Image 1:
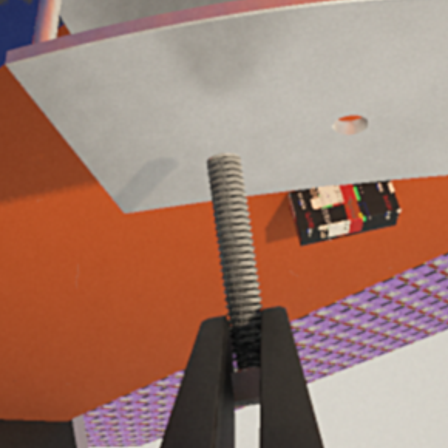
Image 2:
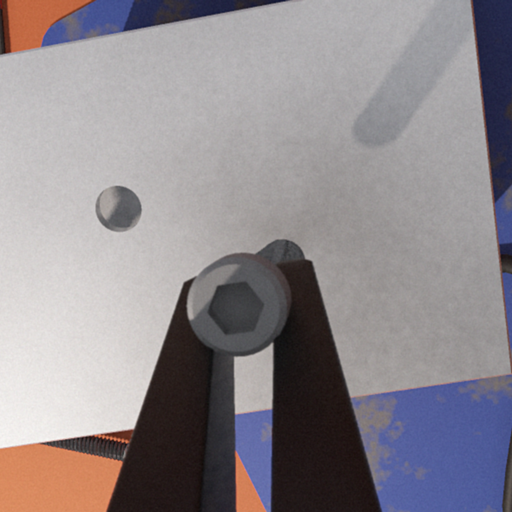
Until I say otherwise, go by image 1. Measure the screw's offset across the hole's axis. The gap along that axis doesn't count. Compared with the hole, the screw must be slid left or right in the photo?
Right

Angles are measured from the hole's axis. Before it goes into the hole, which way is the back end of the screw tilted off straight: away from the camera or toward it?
The back end is tilted 8° away from the camera.

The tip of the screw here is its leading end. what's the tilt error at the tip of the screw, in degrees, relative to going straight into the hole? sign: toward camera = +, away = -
+8°

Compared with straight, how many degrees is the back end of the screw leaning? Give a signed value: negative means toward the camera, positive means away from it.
+8°

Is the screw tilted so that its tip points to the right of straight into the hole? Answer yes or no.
no

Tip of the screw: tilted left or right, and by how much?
Left by 4°

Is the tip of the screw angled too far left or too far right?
Too far left

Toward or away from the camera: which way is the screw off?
Toward the camera

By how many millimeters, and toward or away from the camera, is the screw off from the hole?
9.9 mm toward the camera.
